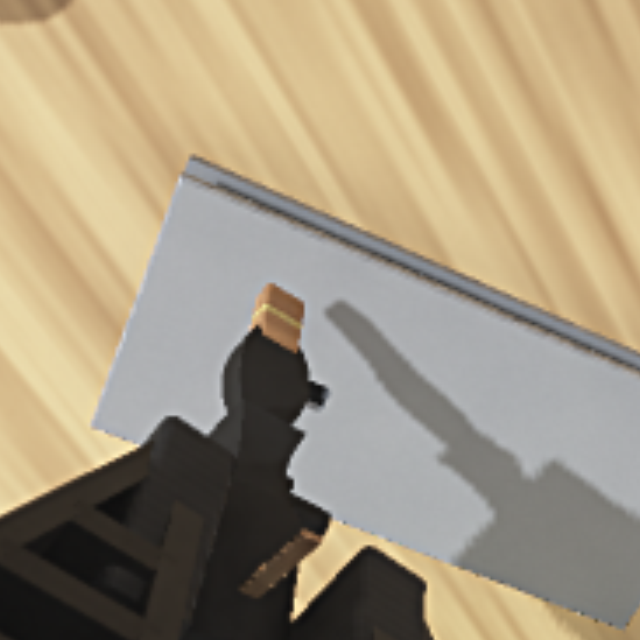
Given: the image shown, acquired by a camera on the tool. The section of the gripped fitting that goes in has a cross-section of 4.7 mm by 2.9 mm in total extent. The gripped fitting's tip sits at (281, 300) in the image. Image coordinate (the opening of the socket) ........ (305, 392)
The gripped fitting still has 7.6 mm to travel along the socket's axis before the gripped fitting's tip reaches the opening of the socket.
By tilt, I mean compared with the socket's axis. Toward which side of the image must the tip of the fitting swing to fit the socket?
Right

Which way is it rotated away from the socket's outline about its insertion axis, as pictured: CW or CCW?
CW

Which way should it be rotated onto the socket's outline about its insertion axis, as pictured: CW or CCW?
CCW

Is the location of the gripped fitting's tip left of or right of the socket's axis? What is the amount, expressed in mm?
Left, 5.2 mm

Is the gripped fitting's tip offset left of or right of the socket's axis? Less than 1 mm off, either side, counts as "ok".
Left

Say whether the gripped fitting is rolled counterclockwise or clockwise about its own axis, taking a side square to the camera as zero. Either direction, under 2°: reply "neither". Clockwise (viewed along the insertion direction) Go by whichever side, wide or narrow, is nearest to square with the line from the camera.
Clockwise

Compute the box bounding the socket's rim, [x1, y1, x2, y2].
[278, 371, 332, 413]

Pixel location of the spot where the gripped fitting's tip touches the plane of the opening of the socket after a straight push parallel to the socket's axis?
(290, 271)

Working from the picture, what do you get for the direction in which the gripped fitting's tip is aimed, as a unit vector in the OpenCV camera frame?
[0.00, -0.75, 0.66]

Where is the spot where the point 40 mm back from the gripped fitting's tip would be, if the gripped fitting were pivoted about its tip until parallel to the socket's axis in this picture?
(217, 508)

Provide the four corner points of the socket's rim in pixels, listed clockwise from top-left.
(289, 371), (332, 389), (321, 413), (278, 396)

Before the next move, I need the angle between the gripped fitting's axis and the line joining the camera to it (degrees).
41°

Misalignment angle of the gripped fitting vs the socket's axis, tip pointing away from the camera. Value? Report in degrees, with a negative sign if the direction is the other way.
-14

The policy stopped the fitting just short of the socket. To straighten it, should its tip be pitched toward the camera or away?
Its tip should be pitched away from the camera.

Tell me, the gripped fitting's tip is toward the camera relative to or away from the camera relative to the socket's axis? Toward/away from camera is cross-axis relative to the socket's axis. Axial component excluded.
Toward

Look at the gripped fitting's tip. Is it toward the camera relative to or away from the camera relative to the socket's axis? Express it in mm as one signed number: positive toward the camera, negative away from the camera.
+14.4
